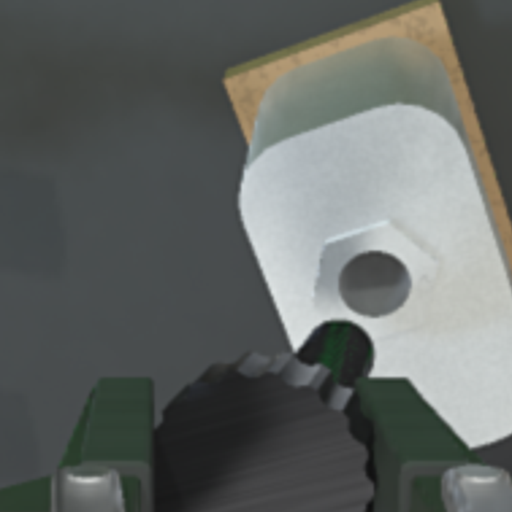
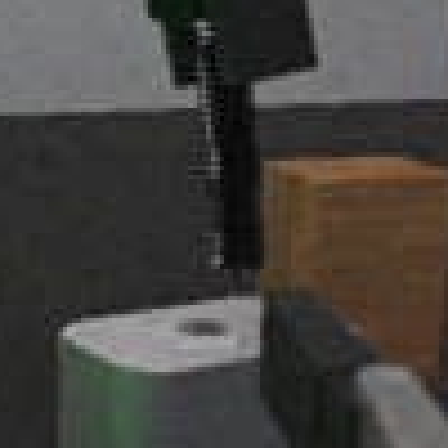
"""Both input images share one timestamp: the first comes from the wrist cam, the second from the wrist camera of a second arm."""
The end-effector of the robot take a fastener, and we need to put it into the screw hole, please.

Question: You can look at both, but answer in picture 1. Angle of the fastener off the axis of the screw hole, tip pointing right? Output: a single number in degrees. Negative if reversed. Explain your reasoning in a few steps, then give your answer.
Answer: Tip at (340, 352)
50 mm back along its center line: (282, 442)
If it were straight, that would be at (337, 510)
The difference has a component of 53.8 px left
At about 7.54 px/mm, that's 53.8 / 7.54 = 7.1 mm
Its rear end leans asin(7.1 / 50) = 8° that way, so its tip points right
So: 8
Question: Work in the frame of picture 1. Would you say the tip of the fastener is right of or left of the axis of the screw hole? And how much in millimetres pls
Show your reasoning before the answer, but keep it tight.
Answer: Tip at (340, 352), screw hole at (374, 284)
Gap along the axis ≈ 15.8 mm
Pushed straight in, it lands at (341, 314)
Its miss has a component of 33.3 px left
Scale that way ≈ 5.8 px/mm
Offset = 33.3 / 5.8 = 5.7 mm
So: Left, 5.7 mm
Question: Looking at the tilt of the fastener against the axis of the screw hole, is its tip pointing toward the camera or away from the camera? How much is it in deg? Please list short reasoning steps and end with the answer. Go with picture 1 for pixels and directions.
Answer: Tip at (340, 352)
50 mm back along its center line: (282, 442)
If it were straight, that would be at (337, 510)
The difference has a component of 62.8 px toward the camera
At about 6.48 px/mm, that's 62.8 / 6.48 = 9.7 mm
Its rear end leans asin(9.7 / 50) = 11° that way, so its tip points away from the camera
So: Away, 11°
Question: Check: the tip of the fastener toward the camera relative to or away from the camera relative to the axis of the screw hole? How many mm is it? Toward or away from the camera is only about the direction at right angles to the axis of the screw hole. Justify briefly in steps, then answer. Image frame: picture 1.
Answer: Picture 1: tip at (340, 352), screw hole at (374, 284)
Picture 2: tip at (239, 265), screw hole at (202, 327)
Let g be the gap along the axis, d the offset away from picture 1's camera, and s the offset to the right in picture 1
s ≈ -5.7 mm
In picture 1 it looks 11.0 mm out along the axis: 0.38 g + 0.92 d + 0.03 s = 11.0
In picture 2 it looks 14.1 mm out along the axis: 0.96 g + 0.1 d + 0.27 s = 14.1
Solving: g = 15.7 mm, d = 5.7 mm
So: Away, 5.7 mm
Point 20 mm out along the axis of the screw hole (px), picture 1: (376, 332)
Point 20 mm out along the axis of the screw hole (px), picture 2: (207, 241)
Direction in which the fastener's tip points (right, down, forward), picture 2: [0.13, 0.90, 0.42]
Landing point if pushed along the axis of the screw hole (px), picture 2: (234, 334)
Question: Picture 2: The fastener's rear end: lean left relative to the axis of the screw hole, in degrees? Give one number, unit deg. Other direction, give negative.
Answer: 8
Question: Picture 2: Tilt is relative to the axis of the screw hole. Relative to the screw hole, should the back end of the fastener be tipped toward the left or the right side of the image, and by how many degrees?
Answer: Toward the right side, 8 degrees
